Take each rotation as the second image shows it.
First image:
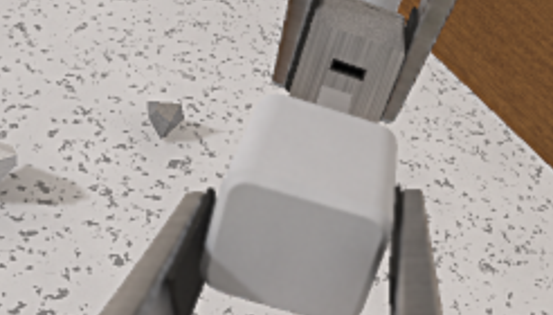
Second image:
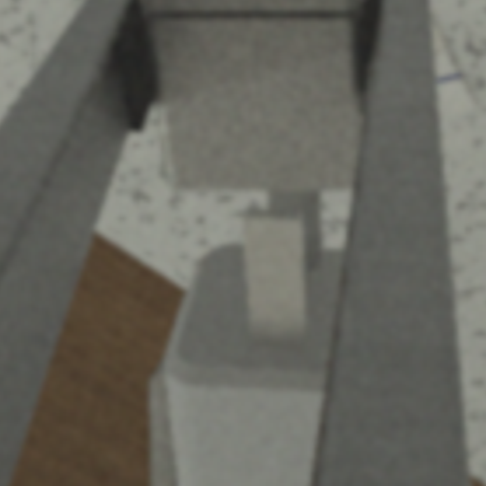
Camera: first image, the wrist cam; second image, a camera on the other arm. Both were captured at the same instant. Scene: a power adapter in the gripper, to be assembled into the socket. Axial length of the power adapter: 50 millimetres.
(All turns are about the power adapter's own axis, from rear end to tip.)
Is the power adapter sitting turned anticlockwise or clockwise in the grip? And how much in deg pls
20° anticlockwise
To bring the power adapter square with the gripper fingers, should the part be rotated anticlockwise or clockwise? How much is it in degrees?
20° clockwise
